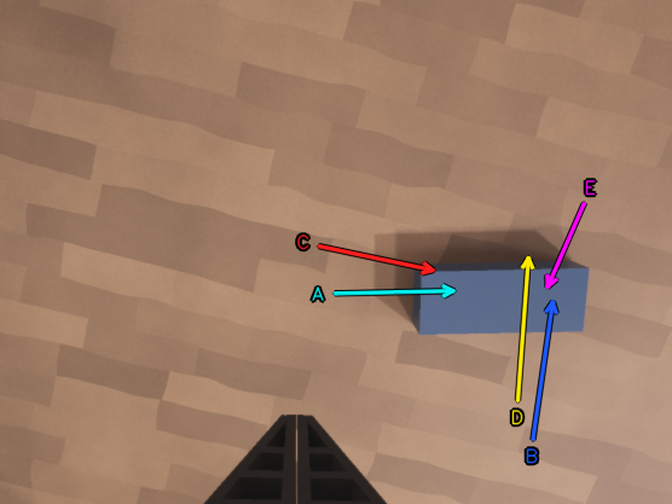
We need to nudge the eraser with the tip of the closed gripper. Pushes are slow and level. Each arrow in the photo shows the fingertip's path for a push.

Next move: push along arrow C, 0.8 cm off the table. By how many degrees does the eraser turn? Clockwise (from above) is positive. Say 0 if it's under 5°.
0
